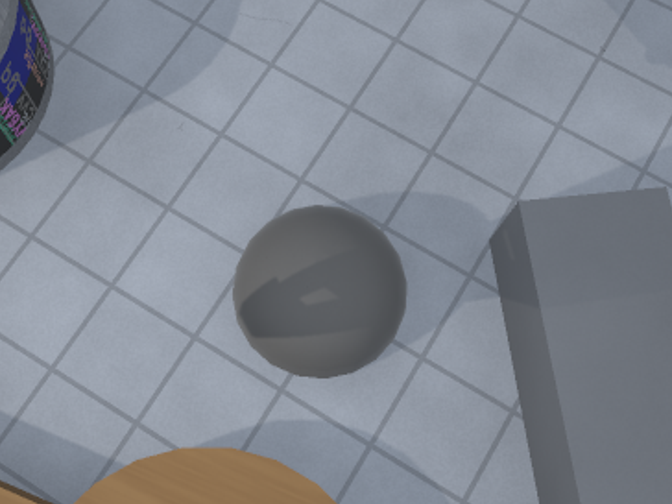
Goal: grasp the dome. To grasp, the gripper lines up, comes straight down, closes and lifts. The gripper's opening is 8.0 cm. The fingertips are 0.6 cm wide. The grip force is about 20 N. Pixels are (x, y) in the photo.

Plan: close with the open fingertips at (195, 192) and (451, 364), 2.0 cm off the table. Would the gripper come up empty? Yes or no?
Yes
